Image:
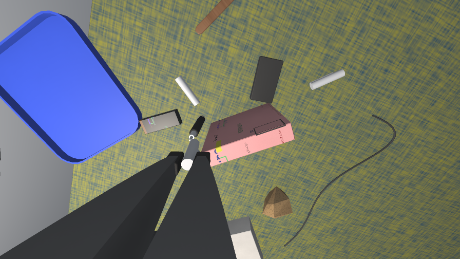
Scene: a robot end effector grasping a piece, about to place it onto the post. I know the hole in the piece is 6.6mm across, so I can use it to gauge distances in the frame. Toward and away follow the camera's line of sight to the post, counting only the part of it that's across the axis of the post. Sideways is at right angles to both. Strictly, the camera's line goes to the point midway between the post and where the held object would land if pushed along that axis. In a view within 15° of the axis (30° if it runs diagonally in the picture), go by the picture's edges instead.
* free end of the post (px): [189, 140]
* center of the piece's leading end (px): [194, 143]
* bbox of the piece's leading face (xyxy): [189, 138, 199, 148]
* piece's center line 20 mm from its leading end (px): [191, 152]
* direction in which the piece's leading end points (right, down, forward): [-0.07, -0.30, 0.95]
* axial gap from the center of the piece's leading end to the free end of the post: 9 mm
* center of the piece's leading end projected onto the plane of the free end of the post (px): [196, 139]
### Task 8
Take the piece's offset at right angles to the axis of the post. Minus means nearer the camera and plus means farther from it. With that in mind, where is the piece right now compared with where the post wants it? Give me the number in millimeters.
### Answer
-4 mm
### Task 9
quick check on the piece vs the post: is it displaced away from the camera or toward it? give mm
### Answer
toward the camera, 4 mm
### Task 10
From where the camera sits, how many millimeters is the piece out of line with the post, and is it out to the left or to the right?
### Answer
5 mm, to the right
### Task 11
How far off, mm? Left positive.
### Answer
-5 mm
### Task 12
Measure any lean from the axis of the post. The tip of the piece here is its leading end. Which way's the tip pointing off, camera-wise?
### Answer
Away from the camera.
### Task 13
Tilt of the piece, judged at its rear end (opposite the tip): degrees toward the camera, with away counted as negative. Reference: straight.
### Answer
3.5°
